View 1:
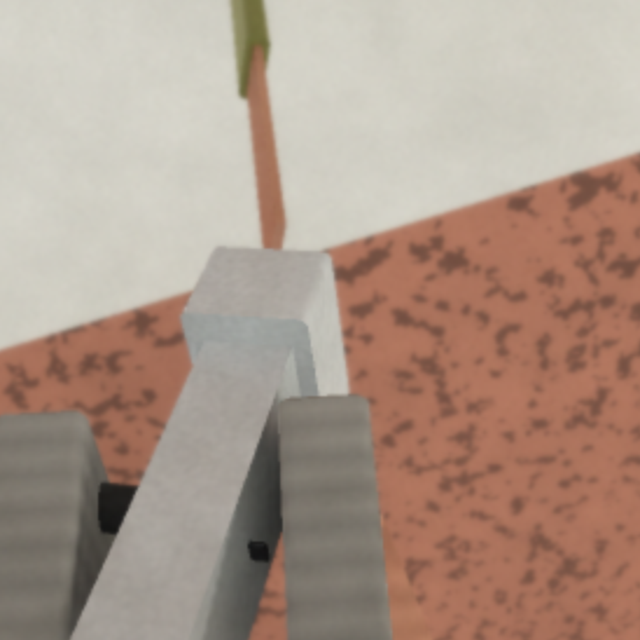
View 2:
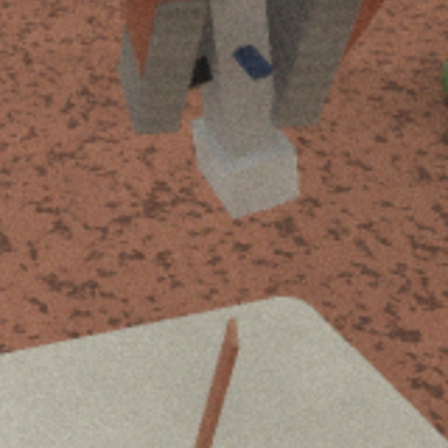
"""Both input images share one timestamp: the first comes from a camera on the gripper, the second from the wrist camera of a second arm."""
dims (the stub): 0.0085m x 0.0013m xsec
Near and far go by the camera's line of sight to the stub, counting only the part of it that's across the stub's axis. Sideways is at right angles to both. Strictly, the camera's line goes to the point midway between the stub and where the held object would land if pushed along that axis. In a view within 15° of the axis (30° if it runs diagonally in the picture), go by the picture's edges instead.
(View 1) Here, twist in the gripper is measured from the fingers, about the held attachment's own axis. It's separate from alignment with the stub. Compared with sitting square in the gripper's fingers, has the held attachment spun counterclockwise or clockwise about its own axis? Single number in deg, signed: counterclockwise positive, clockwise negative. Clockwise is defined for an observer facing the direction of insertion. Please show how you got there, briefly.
Across its leading end, its midline runs from (228, 319) to (341, 326)
Square in the fingers, that would run from (227, 315) to (341, 331)
So it's rolled about 6° counterclockwise
=> 6

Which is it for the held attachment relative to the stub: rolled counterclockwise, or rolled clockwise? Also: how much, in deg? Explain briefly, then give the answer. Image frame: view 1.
Across its leading end, its midline runs from (228, 319) to (341, 326)
Matched to the stub, that would run from (228, 307) to (340, 339)
So it's rolled about 17° counterclockwise
=> counterclockwise, 17 degrees

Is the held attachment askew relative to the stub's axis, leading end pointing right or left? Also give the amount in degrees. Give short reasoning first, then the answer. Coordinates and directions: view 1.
Leading end at (284, 323)
30 mm back along its center line: (188, 580)
If it were straight, that would be at (314, 579)
The difference has a component of 126.2 px left
At about 13.16 px/mm, that's 126.2 / 13.16 = 9.6 mm
Its back end leans asin(9.6 / 30) = 19° that way, so its leading end points right
=> right, 19 degrees

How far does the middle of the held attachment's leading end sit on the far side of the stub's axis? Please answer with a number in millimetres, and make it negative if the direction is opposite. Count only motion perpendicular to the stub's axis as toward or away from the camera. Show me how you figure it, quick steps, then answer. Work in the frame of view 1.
View 1: leading end at (284, 323), stub at (275, 252)
View 2: leading end at (246, 181), stub at (234, 332)
Let g be the gap along the axis, d the offset away from view 1's camera, and s the offset to the right in view 1
s ≈ 0.0 mm
In view 1 it looks 6.9 mm out along the axis: 0.6 g + 0.8 d = 6.9
In view 2 it looks 25.9 mm out along the axis: 0.8 g - 0.53 d + 0.27 s = 25.9
Solving: g = 25.4 mm, d = -10.5 mm
=> -10.5
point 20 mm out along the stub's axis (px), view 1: (289, 364)
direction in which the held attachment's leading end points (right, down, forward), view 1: [0.18, -0.65, 0.74]
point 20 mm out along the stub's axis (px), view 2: (259, 240)
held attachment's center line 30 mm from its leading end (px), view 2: (227, 25)
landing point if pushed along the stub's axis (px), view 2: (217, 297)
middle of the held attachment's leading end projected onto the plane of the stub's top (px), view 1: (267, 180)
